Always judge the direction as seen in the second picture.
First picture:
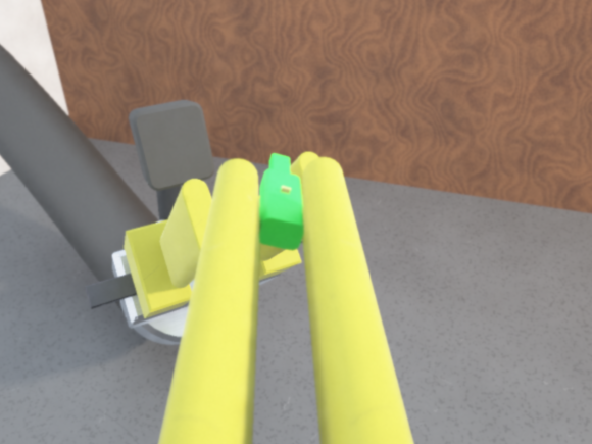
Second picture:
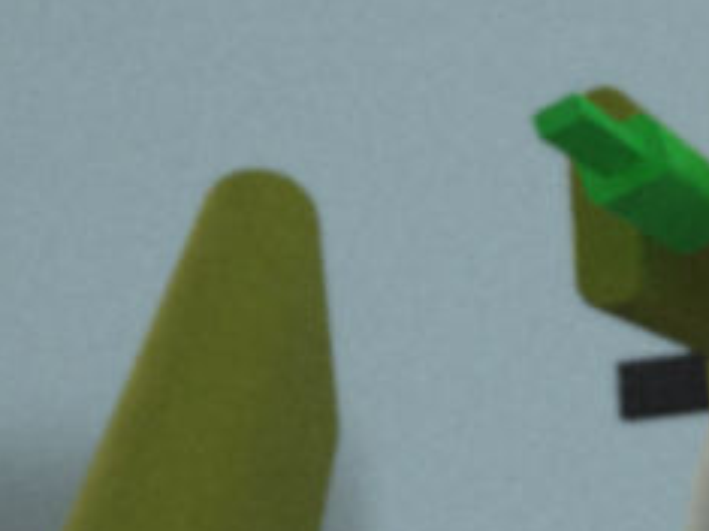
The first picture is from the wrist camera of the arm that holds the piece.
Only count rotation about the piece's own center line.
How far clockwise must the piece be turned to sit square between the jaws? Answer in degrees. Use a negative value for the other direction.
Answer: 17.3
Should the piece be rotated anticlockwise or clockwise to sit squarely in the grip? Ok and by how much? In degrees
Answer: Clockwise, 17.3 degrees
